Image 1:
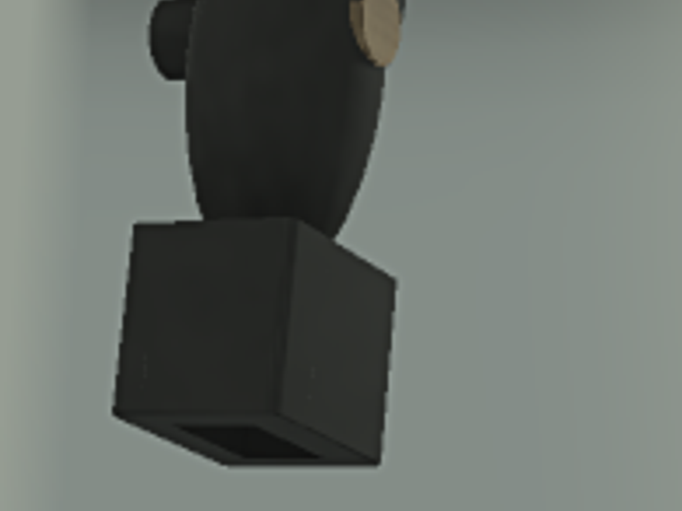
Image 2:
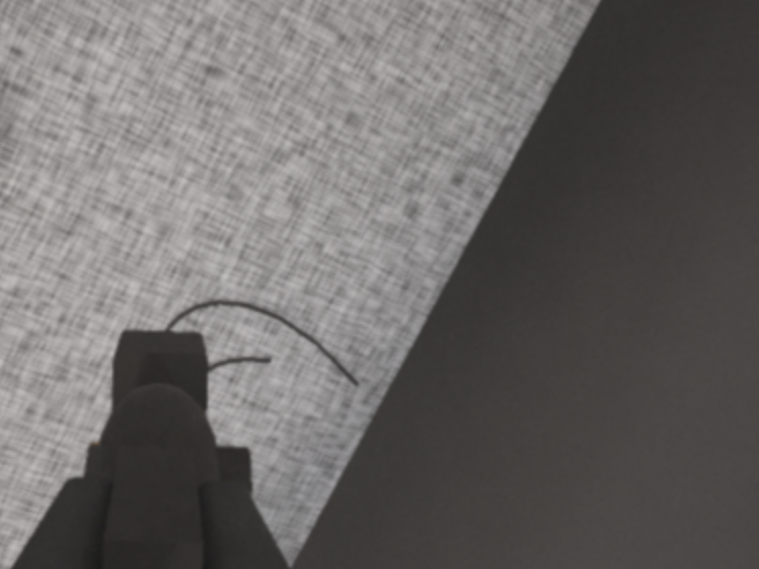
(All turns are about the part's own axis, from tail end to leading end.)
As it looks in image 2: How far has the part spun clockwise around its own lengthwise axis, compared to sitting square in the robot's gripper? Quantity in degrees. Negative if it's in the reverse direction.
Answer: 0
